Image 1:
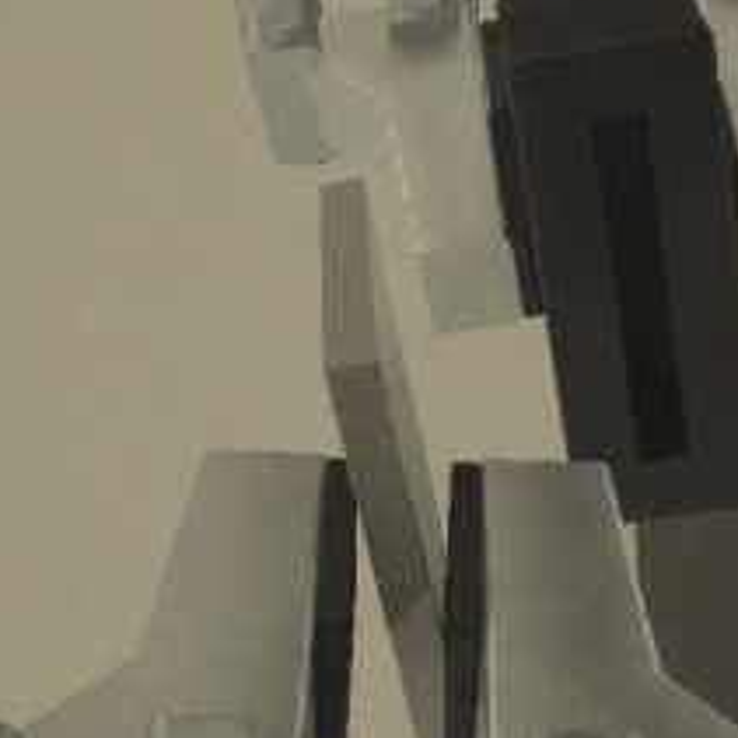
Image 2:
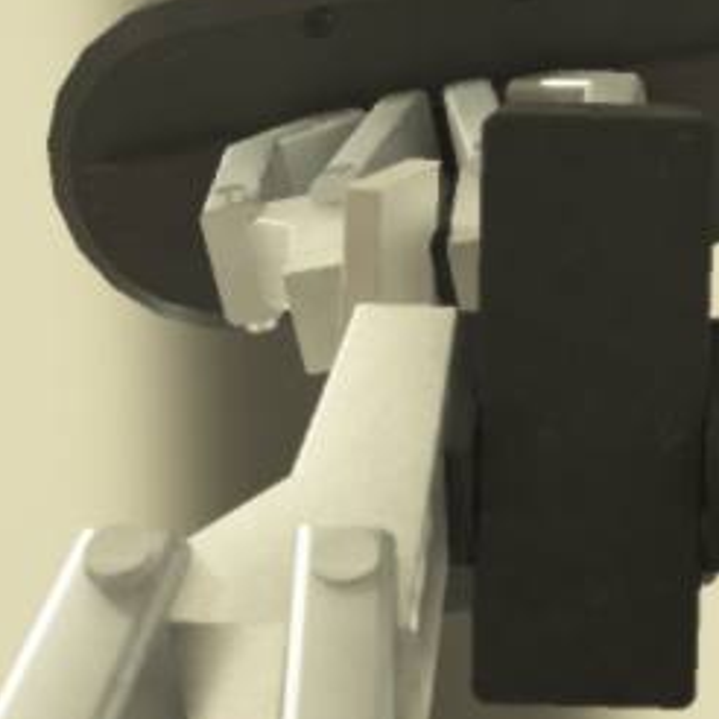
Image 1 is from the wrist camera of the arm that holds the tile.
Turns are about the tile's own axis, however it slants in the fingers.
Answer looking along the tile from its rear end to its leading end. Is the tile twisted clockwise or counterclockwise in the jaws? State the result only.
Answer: counterclockwise
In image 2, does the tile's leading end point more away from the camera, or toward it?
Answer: toward
